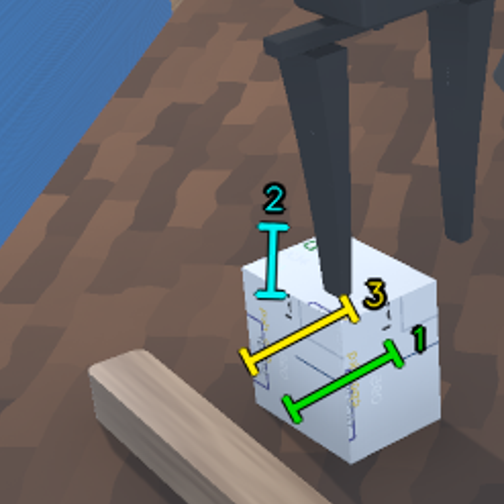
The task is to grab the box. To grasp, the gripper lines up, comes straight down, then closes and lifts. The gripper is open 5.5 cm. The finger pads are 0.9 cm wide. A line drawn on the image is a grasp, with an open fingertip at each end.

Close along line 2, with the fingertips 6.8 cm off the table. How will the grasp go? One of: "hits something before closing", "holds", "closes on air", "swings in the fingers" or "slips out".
closes on air
